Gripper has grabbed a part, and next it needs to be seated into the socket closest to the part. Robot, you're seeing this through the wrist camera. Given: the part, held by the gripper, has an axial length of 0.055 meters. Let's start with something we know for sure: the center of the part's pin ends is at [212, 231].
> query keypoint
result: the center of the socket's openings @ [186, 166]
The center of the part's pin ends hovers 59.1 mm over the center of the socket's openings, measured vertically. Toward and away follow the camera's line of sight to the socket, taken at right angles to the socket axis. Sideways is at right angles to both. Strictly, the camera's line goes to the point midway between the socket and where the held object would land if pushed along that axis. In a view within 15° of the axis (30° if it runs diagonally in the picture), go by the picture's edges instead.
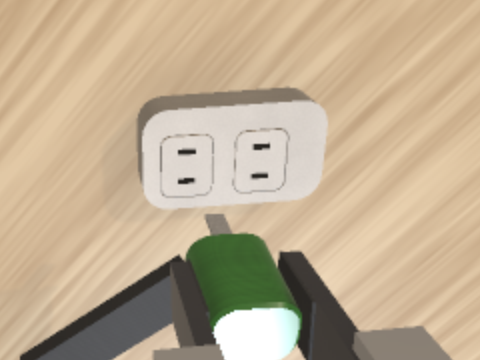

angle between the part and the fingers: 10°
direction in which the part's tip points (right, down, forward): [-0.07, -0.60, 0.80]
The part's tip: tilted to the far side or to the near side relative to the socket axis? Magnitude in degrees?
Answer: near side, 7°
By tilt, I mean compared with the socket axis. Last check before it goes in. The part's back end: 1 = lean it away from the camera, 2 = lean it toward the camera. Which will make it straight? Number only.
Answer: 2
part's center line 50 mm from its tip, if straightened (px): [247, 308]
